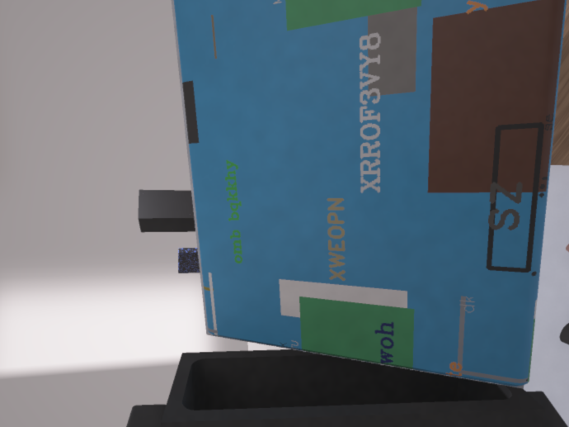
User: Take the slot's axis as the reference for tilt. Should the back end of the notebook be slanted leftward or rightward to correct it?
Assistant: It should be slanted rightward.
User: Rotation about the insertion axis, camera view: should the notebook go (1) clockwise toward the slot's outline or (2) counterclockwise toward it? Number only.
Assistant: 2
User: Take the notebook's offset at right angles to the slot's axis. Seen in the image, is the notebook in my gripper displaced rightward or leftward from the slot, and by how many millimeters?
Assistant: Rightward, 1.5 mm
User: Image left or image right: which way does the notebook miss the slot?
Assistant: Image right
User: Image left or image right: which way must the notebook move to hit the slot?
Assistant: Image left
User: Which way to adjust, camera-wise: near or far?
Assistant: Near.
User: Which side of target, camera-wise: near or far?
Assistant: Far.
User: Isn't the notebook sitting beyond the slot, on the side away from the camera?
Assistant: Yes
